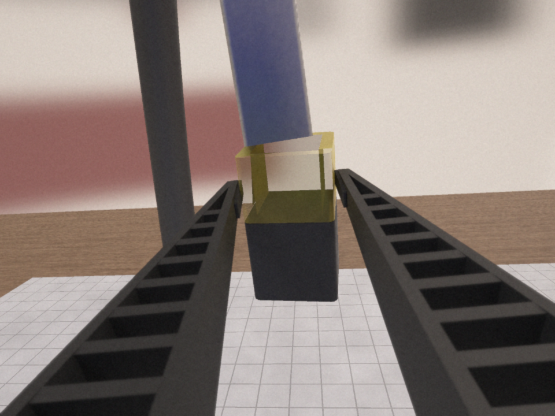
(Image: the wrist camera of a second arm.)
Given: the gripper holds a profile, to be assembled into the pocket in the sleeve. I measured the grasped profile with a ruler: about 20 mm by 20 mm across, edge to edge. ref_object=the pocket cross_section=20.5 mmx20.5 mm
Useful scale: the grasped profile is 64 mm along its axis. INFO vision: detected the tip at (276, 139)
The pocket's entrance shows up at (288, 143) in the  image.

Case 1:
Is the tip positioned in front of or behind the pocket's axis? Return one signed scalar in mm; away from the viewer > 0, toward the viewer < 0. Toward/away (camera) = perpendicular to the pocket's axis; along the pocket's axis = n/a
-2
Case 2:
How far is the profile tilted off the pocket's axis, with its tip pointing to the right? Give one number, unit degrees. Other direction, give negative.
3
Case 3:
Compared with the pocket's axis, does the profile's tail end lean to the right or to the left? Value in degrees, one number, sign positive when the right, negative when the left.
-3
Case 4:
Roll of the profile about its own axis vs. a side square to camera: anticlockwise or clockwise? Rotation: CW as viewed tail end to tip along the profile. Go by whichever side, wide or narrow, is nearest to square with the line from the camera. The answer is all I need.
Anticlockwise
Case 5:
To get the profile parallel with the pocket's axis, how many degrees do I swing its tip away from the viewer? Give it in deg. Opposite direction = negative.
9
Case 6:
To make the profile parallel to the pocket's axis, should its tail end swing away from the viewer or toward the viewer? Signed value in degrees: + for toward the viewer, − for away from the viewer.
9
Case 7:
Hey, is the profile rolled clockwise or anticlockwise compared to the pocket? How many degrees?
Anticlockwise, 15 degrees
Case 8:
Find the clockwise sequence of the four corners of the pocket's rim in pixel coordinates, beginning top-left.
(262, 138), (322, 134), (318, 150), (249, 153)
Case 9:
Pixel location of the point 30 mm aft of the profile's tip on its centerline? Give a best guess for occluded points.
(260, 35)
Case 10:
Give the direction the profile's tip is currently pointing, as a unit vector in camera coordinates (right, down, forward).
[0.15, 0.96, 0.24]
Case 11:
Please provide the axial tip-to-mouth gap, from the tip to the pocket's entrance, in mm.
2 mm
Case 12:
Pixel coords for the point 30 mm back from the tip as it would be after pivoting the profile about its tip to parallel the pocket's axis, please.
(266, 33)
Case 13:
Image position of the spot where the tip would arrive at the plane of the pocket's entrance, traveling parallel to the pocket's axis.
(277, 146)
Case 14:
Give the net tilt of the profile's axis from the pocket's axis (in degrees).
9 degrees
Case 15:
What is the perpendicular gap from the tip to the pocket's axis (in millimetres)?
4 mm
